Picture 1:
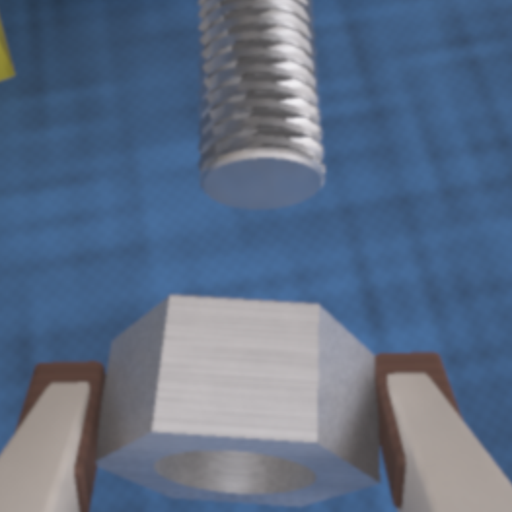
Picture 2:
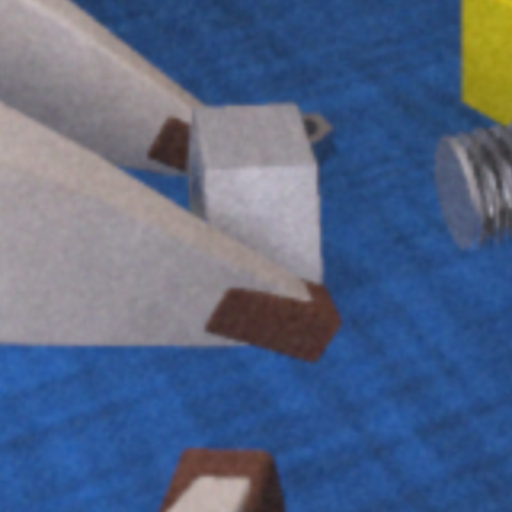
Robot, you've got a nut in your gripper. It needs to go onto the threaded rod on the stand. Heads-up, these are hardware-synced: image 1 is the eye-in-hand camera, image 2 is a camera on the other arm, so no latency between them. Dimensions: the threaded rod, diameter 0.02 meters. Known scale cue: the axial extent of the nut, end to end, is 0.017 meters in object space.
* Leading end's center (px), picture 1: (243, 347)
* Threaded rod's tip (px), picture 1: (262, 184)
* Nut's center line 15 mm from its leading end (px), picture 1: (236, 457)
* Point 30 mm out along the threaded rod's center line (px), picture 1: (270, 382)
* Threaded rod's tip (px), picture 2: (453, 194)
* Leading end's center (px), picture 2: (302, 219)
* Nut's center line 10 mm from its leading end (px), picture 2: (241, 222)
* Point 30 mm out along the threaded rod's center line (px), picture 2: (276, 233)
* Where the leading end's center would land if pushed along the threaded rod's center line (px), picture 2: (446, 188)
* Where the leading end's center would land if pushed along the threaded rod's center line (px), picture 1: (240, 188)
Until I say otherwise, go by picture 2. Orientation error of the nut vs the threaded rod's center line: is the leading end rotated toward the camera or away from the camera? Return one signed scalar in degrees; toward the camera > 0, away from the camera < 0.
0
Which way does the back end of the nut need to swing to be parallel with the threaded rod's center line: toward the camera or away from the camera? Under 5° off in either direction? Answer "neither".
neither
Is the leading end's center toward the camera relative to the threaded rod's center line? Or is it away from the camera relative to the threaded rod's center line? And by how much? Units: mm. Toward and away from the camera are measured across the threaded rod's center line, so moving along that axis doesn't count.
Away, 3 mm
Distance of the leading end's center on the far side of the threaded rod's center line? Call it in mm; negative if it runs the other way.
3
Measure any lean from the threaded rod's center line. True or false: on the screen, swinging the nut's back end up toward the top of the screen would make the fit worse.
True
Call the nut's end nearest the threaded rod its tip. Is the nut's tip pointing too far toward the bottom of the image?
Yes
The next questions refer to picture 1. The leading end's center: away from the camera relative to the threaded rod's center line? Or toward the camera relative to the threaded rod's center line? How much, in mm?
Away, 1 mm
